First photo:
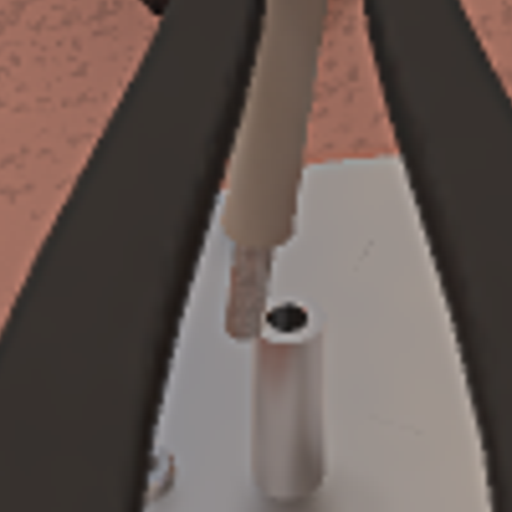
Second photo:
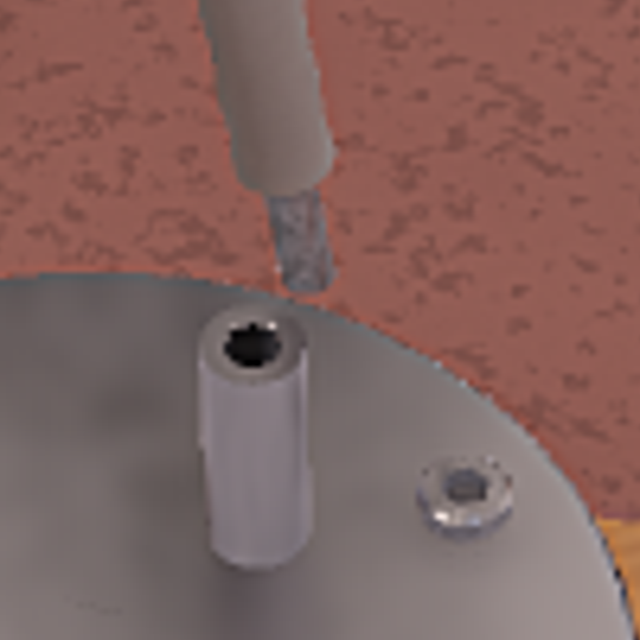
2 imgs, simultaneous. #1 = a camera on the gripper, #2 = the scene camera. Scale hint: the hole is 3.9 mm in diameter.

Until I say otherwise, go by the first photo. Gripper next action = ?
Swing the held object's rear end 7.1° to the left, pivoting on its leading end. Shift the held object 0.0042 m to the right and 0.0037 m further from the camera. Then guide it straight in.
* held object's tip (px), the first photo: (243,327)
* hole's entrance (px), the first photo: (287,317)
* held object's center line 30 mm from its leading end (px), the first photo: (281,62)
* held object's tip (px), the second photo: (308,276)
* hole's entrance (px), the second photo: (252,344)
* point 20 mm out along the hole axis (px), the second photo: (246,143)
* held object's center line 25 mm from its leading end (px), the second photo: (255,26)
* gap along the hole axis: 0.0022 m
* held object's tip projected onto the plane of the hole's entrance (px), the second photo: (309,298)
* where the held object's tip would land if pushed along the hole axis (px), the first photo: (243,346)
